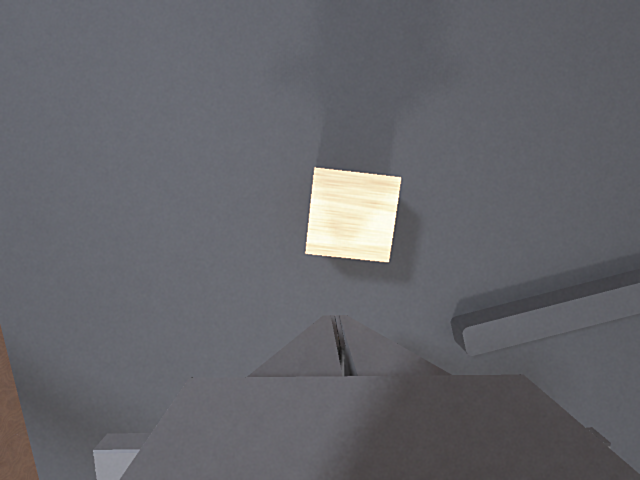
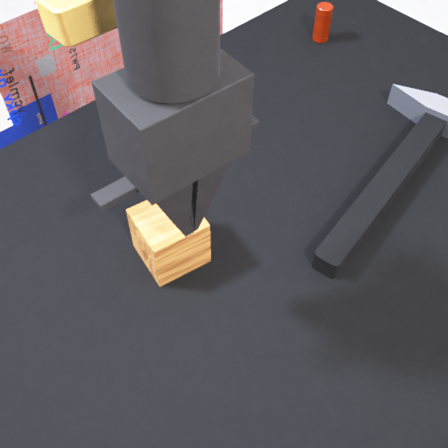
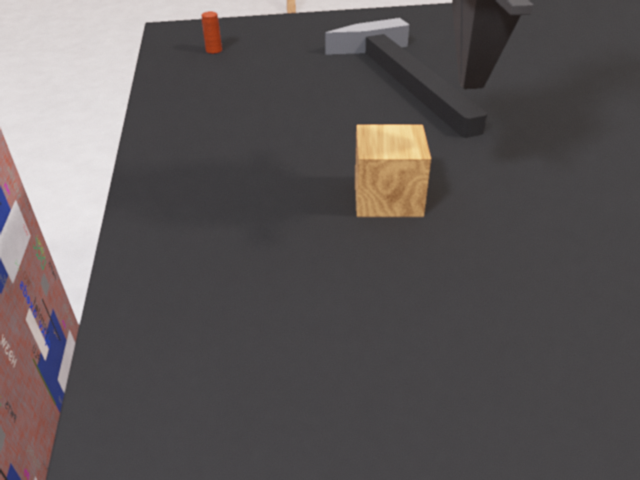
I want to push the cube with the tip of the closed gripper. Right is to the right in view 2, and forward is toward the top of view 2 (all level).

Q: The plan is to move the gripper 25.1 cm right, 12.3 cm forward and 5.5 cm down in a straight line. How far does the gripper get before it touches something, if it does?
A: All the way
